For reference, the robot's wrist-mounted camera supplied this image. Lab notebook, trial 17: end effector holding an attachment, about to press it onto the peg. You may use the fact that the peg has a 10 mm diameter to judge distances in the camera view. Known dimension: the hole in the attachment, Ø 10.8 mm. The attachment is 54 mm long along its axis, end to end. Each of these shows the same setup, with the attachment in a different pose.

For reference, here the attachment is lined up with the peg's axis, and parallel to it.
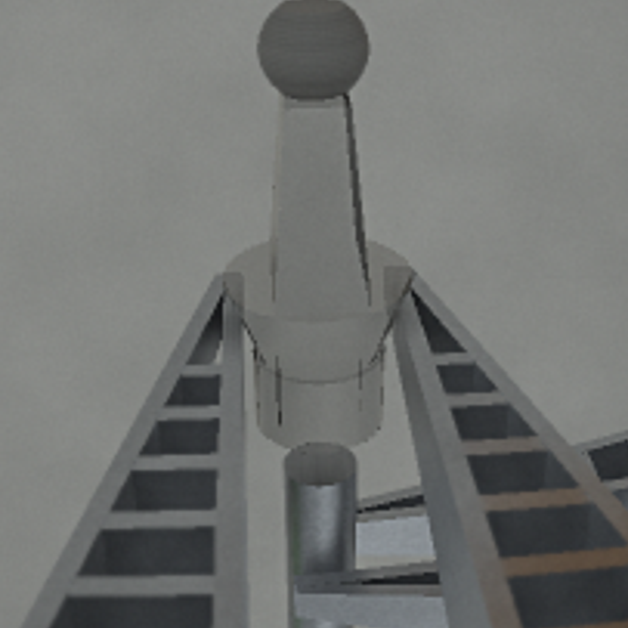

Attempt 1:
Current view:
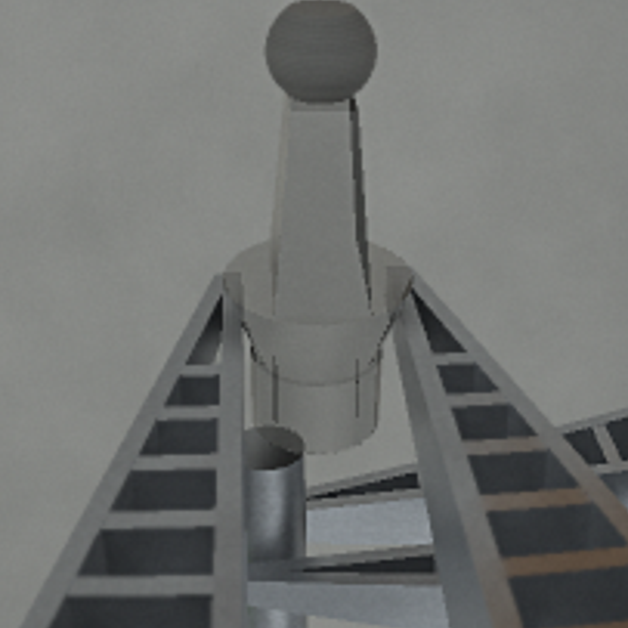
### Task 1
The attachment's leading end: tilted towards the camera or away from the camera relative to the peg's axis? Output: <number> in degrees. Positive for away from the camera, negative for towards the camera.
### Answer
1
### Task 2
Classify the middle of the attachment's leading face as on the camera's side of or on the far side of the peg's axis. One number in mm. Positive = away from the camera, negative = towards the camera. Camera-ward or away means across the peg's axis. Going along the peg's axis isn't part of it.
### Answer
1.9
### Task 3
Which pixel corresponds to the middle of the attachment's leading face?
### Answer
x=315, y=417
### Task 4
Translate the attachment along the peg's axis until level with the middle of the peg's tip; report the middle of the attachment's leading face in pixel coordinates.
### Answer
x=315, y=437
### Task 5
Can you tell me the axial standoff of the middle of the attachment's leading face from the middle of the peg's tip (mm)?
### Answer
3.3 mm

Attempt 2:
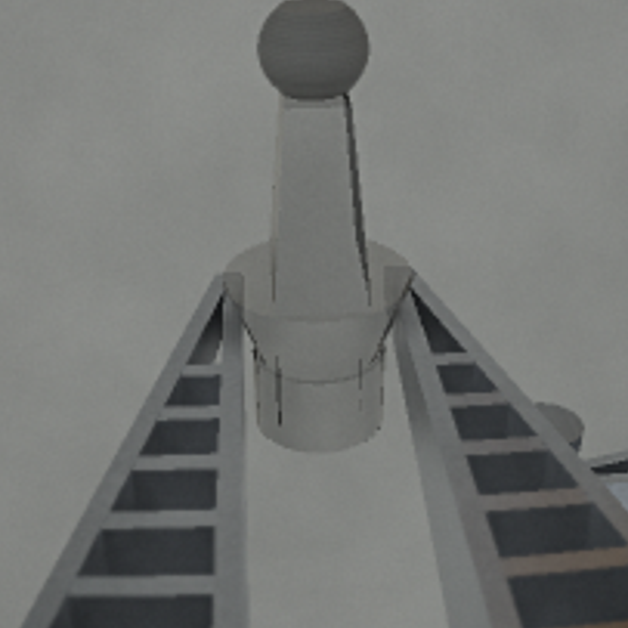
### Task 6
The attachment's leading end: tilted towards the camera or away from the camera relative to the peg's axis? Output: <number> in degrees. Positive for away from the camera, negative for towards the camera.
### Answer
1
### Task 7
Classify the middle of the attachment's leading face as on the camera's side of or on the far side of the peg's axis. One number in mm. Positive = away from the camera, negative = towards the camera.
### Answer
-6.4
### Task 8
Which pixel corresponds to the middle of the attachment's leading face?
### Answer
x=319, y=417
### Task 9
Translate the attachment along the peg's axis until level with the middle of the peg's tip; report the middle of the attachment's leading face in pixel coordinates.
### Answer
x=319, y=421
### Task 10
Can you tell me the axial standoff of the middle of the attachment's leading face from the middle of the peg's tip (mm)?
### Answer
0.7 mm

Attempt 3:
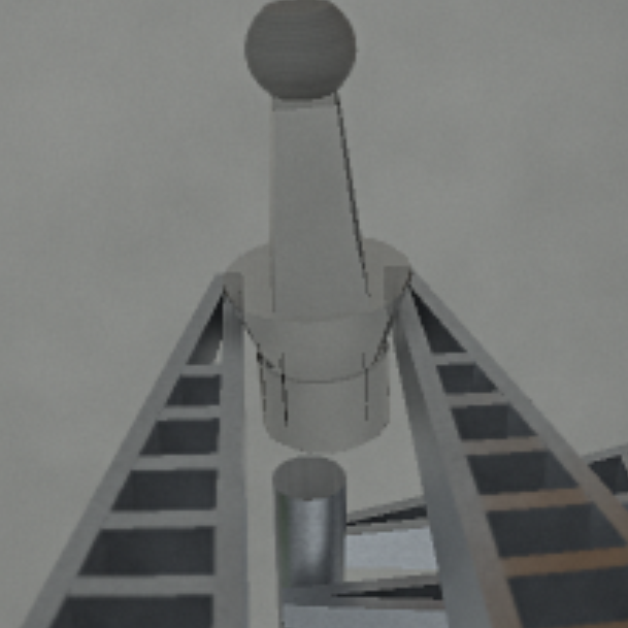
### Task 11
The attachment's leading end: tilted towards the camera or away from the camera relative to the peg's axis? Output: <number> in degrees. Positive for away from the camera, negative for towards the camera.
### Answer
0
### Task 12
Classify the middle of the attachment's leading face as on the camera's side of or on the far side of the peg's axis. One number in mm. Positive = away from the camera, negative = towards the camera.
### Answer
0.0
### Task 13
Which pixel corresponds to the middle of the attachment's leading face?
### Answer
x=326, y=416
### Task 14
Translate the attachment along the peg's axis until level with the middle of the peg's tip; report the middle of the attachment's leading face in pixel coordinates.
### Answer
x=327, y=477
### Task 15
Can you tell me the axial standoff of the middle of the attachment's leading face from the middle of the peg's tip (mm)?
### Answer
10.0 mm

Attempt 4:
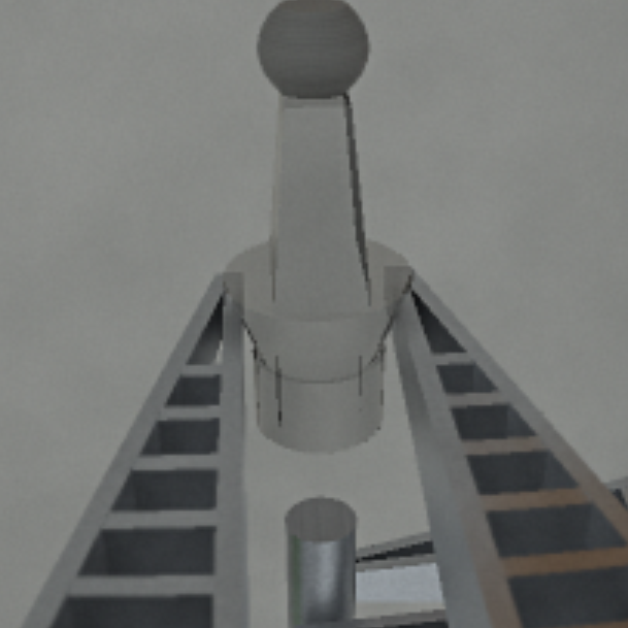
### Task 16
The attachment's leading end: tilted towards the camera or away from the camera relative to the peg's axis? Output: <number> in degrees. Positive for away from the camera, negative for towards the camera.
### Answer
0
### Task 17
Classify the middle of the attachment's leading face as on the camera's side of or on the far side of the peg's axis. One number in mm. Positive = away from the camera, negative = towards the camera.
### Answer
0.0
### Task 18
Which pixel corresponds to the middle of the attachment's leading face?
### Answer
x=319, y=417
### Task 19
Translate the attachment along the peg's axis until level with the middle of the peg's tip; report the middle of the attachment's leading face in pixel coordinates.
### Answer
x=320, y=519
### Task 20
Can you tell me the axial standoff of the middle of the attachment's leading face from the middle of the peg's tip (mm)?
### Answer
17.4 mm

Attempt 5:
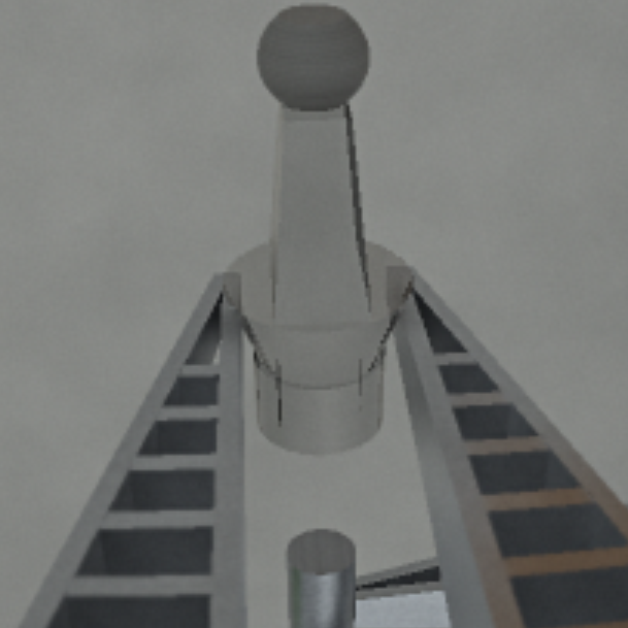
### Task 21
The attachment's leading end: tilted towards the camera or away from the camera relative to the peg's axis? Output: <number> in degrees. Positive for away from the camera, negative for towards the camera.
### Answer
3
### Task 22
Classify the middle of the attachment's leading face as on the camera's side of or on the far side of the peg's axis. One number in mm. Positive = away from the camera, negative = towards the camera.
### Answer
0.3
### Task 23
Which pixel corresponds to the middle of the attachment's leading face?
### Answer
x=319, y=416
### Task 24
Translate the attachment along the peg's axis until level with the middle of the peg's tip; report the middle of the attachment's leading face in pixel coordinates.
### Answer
x=321, y=550
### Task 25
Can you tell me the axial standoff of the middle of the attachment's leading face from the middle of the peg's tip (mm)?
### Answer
23.4 mm

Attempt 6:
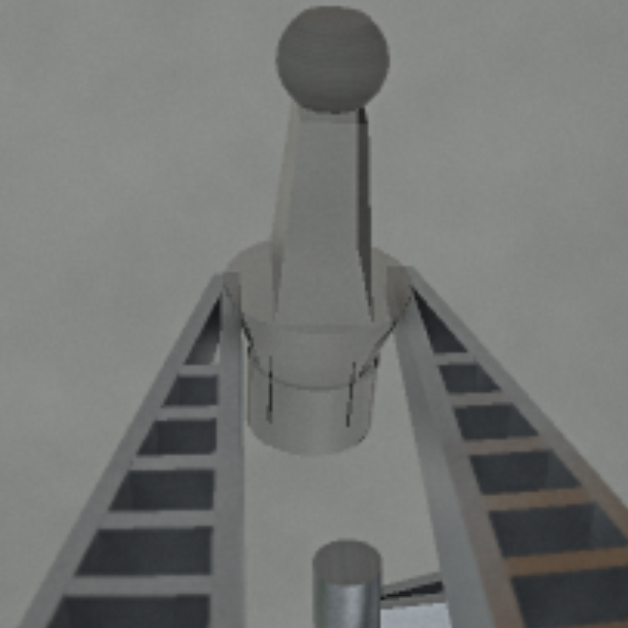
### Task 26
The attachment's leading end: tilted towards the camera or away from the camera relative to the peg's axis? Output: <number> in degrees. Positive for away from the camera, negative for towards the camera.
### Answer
3
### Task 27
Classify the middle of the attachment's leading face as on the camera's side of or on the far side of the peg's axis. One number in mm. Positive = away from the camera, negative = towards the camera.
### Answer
1.8
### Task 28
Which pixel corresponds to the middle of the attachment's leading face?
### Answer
x=308, y=417
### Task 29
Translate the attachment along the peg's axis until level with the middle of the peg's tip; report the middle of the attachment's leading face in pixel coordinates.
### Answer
x=311, y=554
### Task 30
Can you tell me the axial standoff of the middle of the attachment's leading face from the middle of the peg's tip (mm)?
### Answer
24.2 mm

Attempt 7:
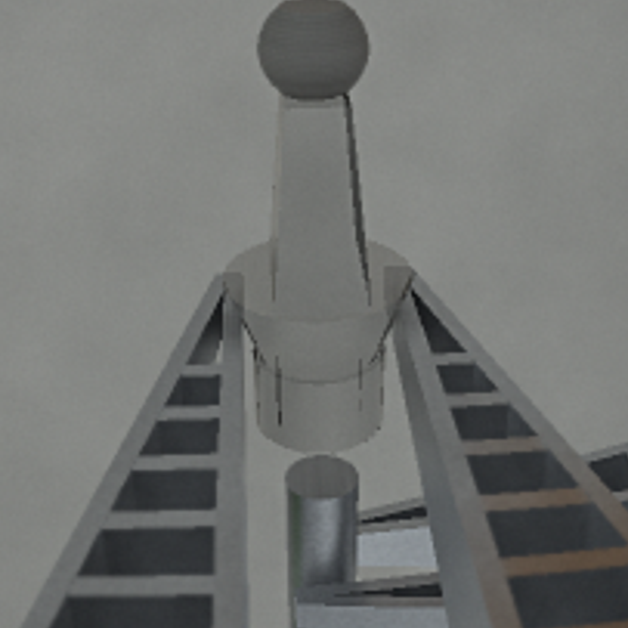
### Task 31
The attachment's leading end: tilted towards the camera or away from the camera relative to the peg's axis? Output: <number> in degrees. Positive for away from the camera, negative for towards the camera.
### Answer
0
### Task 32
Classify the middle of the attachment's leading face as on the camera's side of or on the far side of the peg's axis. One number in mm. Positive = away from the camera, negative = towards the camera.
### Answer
-0.2
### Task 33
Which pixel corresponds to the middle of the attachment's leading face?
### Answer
x=319, y=417
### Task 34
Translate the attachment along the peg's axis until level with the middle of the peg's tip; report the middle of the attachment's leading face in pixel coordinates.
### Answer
x=320, y=477
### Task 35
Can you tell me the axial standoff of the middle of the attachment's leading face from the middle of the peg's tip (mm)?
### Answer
10.0 mm
